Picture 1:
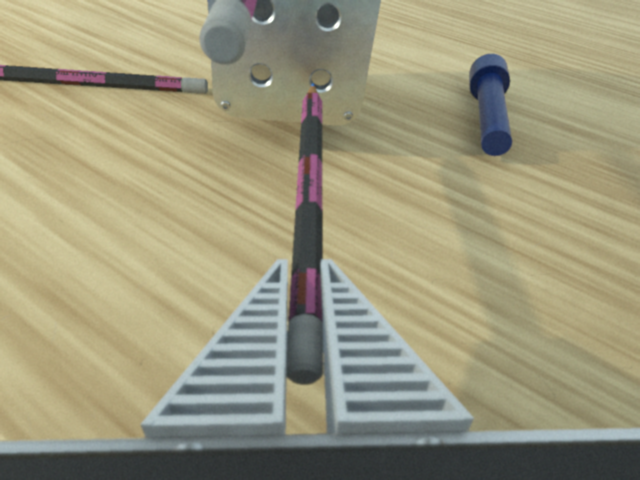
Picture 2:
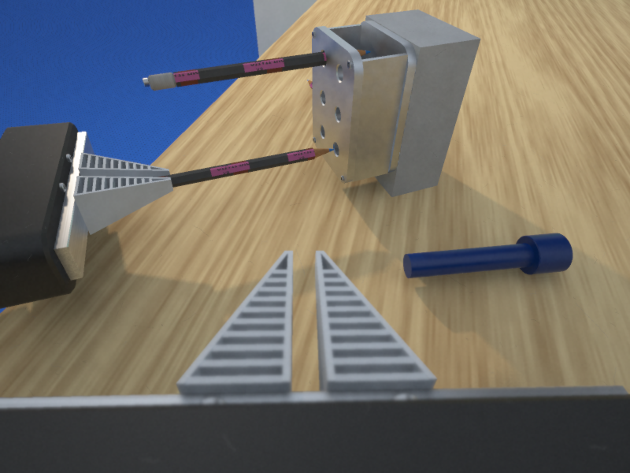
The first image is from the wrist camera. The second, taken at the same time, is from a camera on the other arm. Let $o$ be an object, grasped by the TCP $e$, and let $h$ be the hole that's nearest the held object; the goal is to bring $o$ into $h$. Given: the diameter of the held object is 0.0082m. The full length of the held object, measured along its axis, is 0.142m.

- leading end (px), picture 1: (312, 84)
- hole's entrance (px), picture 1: (320, 80)
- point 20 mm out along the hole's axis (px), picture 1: (322, 102)
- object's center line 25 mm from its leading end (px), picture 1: (312, 111)
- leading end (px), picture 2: (333, 149)
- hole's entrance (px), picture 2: (336, 149)
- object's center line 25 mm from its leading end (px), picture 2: (300, 155)
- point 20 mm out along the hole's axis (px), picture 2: (309, 155)
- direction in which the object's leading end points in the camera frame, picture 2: [0.94, -0.24, 0.23]
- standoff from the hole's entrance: 0.2 mm
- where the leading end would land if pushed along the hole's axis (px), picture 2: (334, 149)
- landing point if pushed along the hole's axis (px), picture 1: (312, 84)
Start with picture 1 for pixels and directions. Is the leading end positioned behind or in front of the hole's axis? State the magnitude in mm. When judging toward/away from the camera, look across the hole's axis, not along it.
1.4 mm behind
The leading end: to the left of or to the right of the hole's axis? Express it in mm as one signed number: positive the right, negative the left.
-3.5
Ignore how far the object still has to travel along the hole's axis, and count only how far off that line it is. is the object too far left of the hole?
yes
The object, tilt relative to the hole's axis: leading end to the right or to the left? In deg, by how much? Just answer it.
1 deg right
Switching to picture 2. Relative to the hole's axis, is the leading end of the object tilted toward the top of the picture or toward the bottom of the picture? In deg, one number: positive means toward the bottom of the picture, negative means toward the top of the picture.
1
